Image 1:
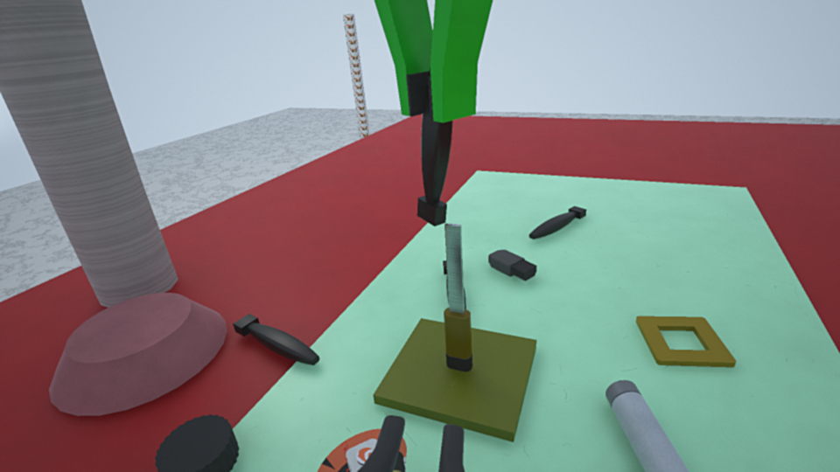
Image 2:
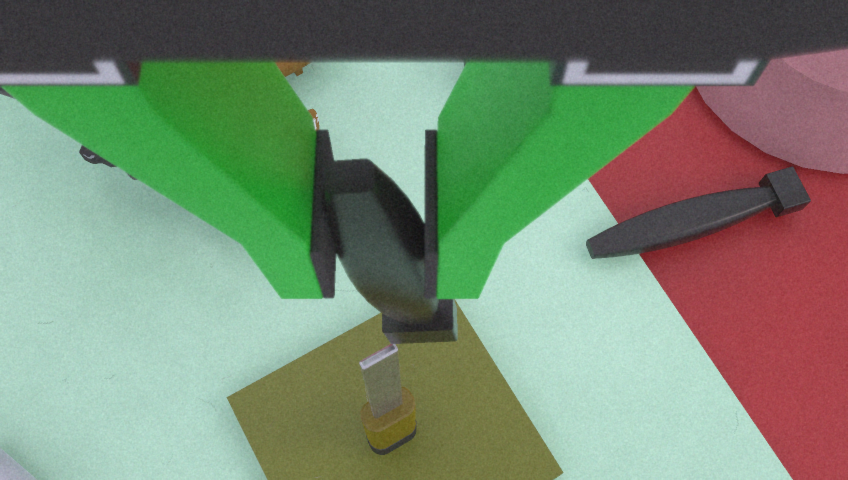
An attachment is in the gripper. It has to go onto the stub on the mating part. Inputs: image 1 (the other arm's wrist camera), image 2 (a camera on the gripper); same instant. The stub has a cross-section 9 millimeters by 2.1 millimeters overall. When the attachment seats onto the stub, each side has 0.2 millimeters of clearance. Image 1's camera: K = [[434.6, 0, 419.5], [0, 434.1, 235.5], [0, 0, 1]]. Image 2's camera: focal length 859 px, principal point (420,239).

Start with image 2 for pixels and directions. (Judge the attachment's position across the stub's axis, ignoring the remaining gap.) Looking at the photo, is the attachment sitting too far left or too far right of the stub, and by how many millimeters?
Too far right, 10.4 mm
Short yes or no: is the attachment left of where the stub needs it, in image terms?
No
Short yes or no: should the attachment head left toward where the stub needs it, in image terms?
Yes
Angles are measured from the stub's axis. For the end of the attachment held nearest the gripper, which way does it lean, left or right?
left
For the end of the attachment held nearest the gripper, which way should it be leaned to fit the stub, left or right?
right
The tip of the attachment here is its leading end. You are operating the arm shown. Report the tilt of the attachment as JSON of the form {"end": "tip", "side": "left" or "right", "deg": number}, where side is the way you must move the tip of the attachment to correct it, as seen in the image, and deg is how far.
{"end": "tip", "side": "left", "deg": 7.2}
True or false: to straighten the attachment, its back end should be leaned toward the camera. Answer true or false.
false
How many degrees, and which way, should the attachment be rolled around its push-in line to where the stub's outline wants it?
29.4° counterclockwise.
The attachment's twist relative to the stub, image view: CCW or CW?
CW
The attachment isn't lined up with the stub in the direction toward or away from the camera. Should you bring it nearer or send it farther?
Nearer
